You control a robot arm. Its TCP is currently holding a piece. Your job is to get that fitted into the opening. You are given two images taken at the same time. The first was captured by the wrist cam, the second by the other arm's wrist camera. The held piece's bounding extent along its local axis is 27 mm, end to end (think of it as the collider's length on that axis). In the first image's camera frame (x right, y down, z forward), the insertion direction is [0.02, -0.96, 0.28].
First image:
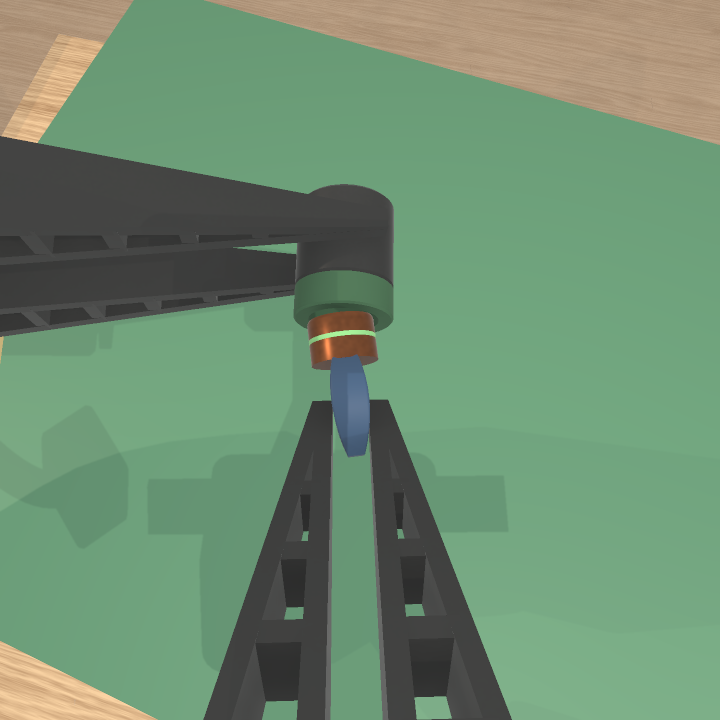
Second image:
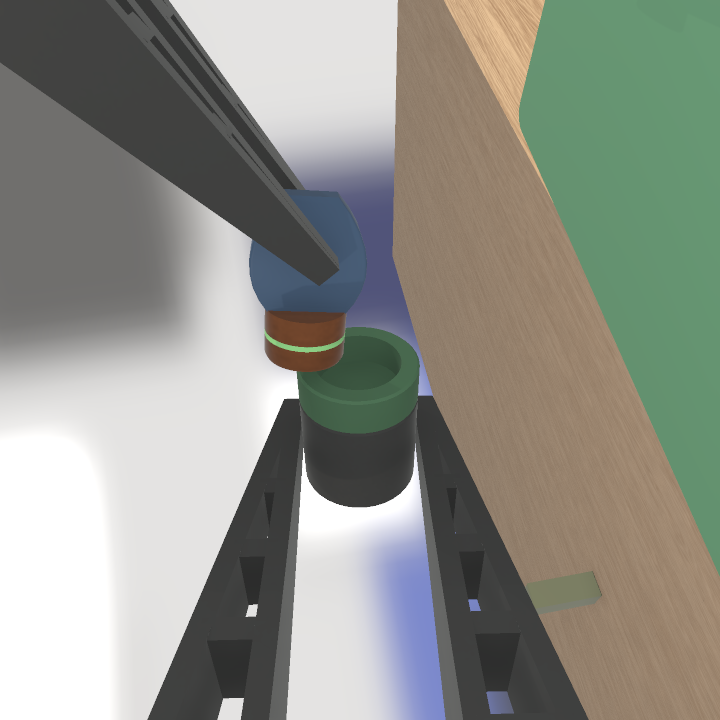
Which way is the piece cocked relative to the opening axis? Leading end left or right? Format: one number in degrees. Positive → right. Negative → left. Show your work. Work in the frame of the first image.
Leading end at [339, 319]
20 mm back along its center line: [351, 419]
If it were straight, that would be at [337, 418]
The difference has a component of 15.0 px right
At about 5.21 px/mm, that's 15.0 / 5.21 = 2.9 mm
Its tail end leans asin(2.9 / 20) = 8° that way, so its leading end points left
Answer: -8
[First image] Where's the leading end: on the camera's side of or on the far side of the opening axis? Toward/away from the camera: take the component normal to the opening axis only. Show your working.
The first image: leading end at [339, 319], opening at [343, 320]
The second image: leading end at [304, 352], opening at [357, 361]
Let g be the gap along the axis, d the offset away from the first image's camera, and s the offset to the right in the first image
s ≈ -0.7 mm
In the first image it looks -0.1 mm out along the axis: 0.94 g + 0.34 d = -0.1
In the second image it looks -9.0 mm across the axis (right is positive): 1.0 d - 0.06 s = -9.0
Solving: g = 3.2 mm, d = -9.0 mm
Answer: camera's side
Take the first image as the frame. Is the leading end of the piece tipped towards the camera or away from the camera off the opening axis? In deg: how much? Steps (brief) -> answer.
Leading end at [339, 319]
20 mm back along its center line: [351, 419]
If it were straight, that would be at [337, 418]
The difference has a component of 2.0 px away from the camera
At about 0.99 px/mm, that's 2.0 / 0.99 = 2.0 mm
Its tail end leans asin(2.0 / 20) = 6° that way, so its leading end points towards the camera
Answer: towards, 6 degrees
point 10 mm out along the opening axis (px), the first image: [342, 365]
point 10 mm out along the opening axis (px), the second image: [357, 313]
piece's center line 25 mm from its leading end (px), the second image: [310, 206]
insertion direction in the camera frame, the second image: [0.01, 0.78, 0.62]
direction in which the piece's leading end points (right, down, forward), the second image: [-0.08, 0.87, 0.49]
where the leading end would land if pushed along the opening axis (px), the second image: [305, 367]
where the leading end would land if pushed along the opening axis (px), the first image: [340, 305]
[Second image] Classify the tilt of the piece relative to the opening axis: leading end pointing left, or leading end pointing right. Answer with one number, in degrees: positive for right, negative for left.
-6
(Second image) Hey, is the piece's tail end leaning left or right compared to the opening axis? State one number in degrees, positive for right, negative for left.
6
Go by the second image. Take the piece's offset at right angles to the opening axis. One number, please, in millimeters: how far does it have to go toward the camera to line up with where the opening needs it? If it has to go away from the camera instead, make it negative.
-0.8 mm
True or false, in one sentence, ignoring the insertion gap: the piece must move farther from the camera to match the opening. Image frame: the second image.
True, it must move farther from the camera.
